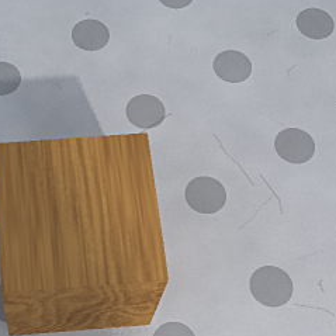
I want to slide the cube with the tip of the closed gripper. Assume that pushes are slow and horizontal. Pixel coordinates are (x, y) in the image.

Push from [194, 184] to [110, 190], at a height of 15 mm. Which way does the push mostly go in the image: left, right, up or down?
left

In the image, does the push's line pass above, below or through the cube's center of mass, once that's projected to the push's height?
Above it

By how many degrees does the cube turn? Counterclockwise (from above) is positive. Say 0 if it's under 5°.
19
